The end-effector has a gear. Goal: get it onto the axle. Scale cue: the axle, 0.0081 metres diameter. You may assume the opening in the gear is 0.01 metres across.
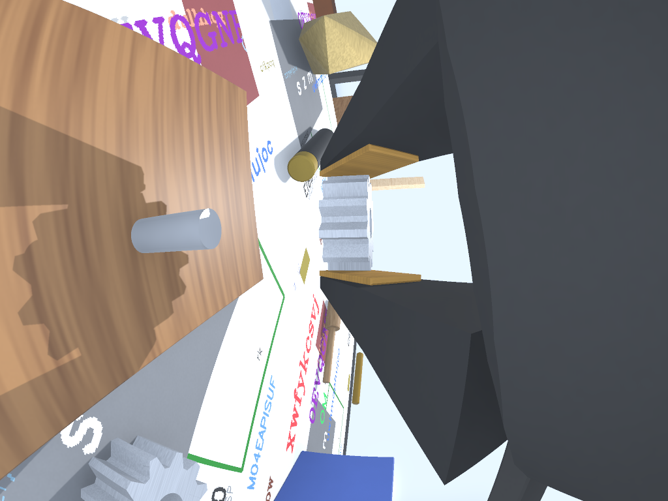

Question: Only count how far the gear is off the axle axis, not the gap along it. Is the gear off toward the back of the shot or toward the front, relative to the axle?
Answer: Toward the back
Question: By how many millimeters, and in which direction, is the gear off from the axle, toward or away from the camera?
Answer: 46 mm away from the camera
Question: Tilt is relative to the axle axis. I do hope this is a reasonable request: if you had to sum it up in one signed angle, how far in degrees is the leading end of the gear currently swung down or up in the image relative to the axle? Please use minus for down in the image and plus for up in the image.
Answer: +2.1°
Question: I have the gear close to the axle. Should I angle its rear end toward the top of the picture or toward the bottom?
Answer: Top
